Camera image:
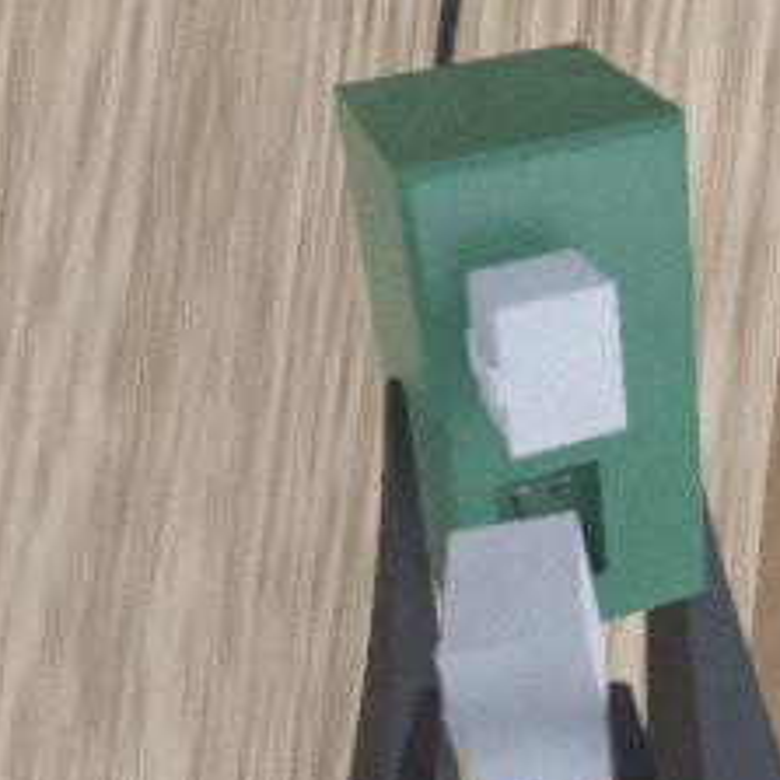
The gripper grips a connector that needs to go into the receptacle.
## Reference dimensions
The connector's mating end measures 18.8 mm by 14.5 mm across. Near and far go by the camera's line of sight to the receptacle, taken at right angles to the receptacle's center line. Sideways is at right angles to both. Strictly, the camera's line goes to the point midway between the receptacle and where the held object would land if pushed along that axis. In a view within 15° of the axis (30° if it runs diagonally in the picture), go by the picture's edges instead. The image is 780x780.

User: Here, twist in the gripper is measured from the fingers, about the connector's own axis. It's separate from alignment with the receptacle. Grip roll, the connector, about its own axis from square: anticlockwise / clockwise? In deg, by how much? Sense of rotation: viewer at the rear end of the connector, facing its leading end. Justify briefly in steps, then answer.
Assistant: Across its leading end, its midline runs from [466, 594] to [590, 574]
Square in the fingers, that would run from [465, 586] to [590, 583]
So it's rolled about 10° anticlockwise
Final answer: 10 degrees anticlockwise
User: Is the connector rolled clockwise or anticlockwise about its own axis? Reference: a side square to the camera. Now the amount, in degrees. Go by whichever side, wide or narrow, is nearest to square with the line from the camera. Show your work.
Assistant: Across its leading end, its midline runs from [466, 594] to [590, 574]
Square to the camera, that would run from [465, 586] to [590, 583]
So it's rolled about 10° anticlockwise
Final answer: 10 degrees anticlockwise
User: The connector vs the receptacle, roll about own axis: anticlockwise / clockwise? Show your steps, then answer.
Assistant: Across its leading end, its midline runs from [466, 594] to [590, 574]
Matched to the receptacle, that would run from [465, 590] to [590, 579]
So it's rolled about 5° anticlockwise
Final answer: anticlockwise
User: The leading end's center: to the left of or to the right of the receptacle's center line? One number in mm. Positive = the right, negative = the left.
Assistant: -6.1
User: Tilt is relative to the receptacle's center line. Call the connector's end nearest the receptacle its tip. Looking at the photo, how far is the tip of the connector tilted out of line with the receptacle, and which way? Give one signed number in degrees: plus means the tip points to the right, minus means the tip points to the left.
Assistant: 17°
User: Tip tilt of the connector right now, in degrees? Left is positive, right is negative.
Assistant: -17°
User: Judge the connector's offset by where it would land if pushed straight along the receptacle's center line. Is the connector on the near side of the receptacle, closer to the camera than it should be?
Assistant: Yes
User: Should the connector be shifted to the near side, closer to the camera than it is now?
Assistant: No
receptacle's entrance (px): [553, 531]
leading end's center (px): [528, 584]
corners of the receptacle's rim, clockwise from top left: [493, 488], [598, 458], [608, 571], [508, 601]
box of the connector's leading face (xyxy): [449, 510, 603, 654]
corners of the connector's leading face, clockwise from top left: [449, 530], [576, 510], [603, 635], [483, 654]
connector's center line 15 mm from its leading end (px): [529, 678]
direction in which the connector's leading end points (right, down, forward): [-0.04, -0.48, 0.88]
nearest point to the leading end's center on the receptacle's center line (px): [623, 649]
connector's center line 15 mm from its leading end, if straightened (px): [572, 667]
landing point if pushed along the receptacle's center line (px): [465, 468]
